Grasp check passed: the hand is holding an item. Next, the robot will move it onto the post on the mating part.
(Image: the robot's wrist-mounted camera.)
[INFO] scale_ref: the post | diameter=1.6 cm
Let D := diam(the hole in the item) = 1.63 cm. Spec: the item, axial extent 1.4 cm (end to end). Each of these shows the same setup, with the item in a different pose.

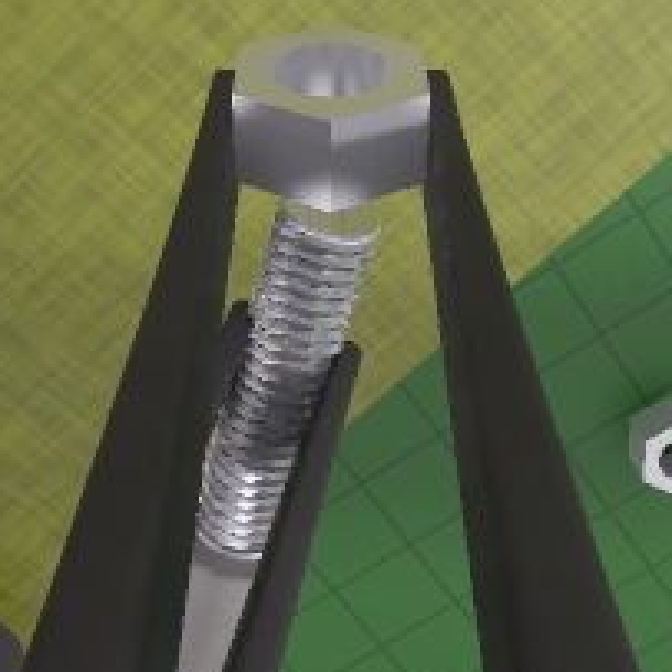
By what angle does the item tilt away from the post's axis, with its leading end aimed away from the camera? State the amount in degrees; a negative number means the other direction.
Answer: 9
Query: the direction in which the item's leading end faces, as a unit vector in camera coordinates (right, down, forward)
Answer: [0.01, 0.89, 0.46]

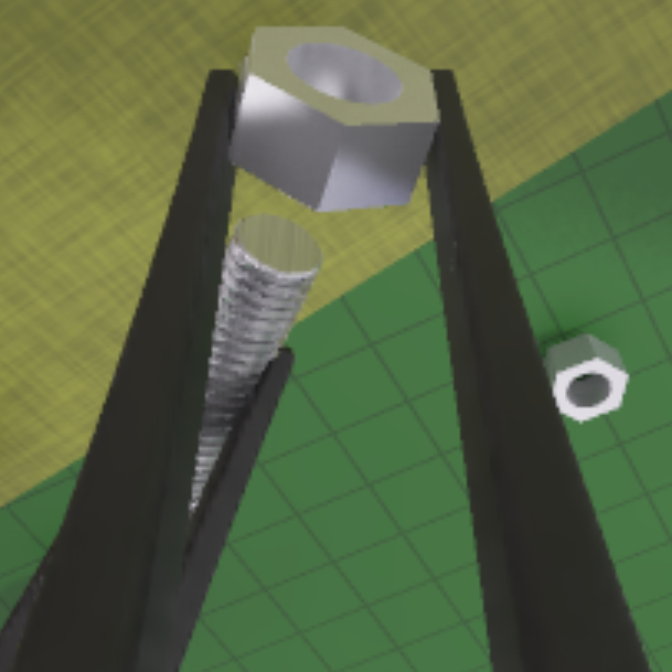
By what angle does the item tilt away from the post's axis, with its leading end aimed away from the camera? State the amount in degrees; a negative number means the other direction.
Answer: -1
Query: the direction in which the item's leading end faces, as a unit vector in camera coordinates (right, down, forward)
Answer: [-0.26, 0.85, 0.45]

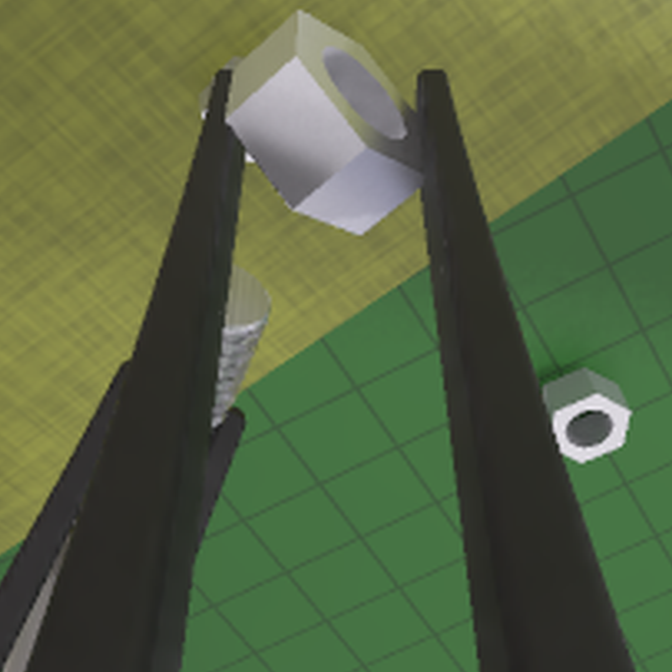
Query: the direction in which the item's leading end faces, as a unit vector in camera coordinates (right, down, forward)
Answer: [-0.70, 0.62, 0.34]

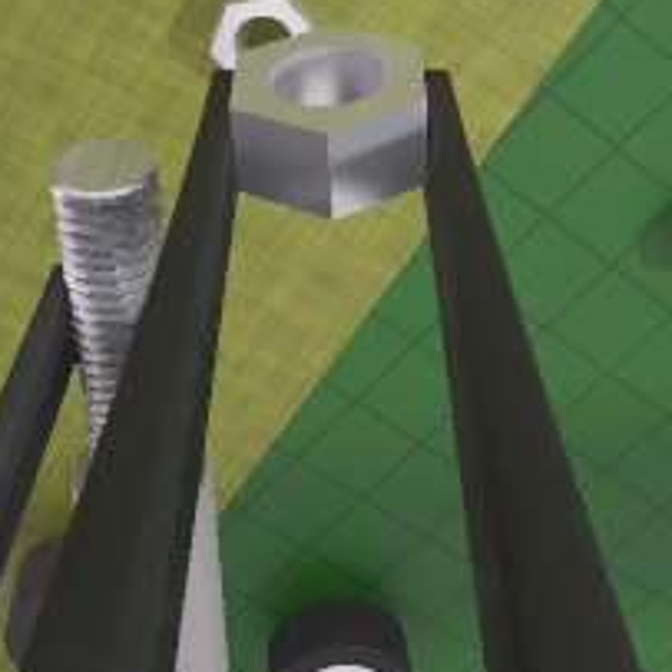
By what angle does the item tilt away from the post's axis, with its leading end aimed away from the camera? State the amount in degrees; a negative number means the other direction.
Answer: 2
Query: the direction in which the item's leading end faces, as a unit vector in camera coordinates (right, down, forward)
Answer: [0.07, 0.86, 0.50]

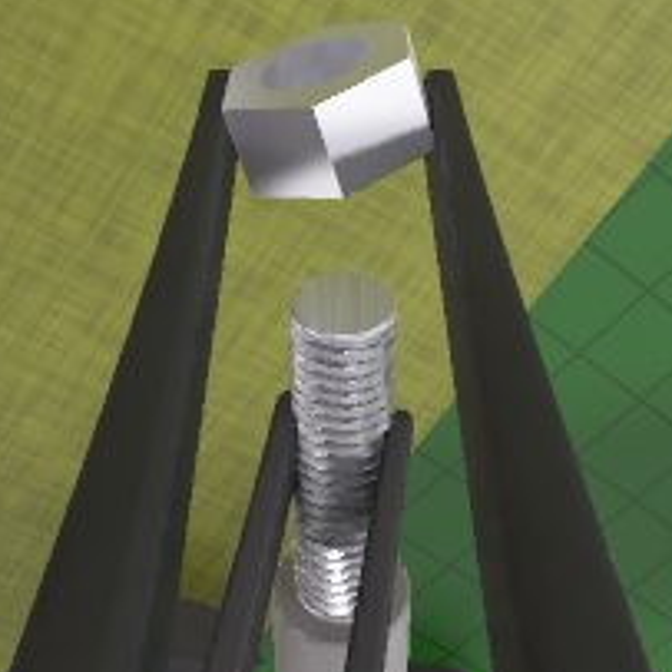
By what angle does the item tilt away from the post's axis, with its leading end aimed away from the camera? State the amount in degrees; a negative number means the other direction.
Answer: -5
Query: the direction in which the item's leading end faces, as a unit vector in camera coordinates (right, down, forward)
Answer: [0.30, 0.88, 0.36]
